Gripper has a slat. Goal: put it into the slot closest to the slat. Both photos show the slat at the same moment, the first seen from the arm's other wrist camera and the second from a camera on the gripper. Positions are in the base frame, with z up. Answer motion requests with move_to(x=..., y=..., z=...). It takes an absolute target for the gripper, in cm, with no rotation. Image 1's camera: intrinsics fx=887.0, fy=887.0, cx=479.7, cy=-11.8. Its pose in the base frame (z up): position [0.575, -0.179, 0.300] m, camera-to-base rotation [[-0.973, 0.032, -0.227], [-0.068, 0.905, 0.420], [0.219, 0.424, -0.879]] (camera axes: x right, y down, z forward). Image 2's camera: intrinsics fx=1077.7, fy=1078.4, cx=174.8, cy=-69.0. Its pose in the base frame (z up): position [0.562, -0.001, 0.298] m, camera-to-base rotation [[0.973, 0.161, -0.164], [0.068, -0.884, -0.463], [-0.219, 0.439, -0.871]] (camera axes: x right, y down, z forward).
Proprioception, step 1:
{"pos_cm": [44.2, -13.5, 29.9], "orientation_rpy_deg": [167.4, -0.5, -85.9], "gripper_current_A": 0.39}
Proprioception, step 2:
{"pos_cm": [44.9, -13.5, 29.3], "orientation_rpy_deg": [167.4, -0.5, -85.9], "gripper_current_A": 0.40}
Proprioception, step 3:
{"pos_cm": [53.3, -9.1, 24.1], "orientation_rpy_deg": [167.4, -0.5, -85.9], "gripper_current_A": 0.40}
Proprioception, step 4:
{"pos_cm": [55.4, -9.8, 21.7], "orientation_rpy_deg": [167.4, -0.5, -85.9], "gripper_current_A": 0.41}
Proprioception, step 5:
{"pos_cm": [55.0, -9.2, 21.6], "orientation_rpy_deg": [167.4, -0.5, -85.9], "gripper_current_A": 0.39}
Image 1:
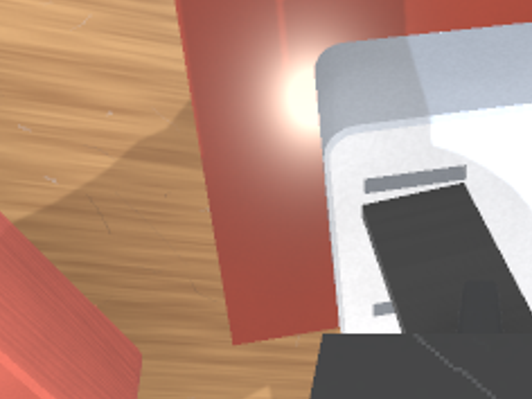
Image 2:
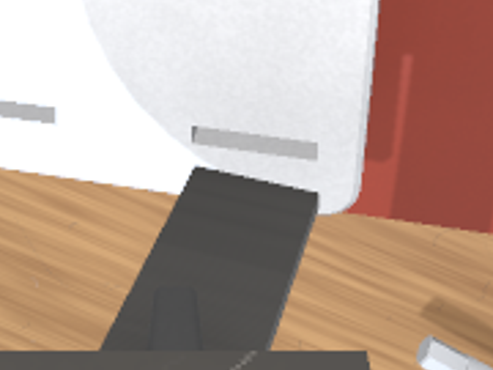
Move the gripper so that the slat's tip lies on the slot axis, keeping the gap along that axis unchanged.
move_to(x=54.9, y=-9.1, z=21.6)
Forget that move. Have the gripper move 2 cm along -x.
move_to(x=53.0, y=-9.2, z=21.6)
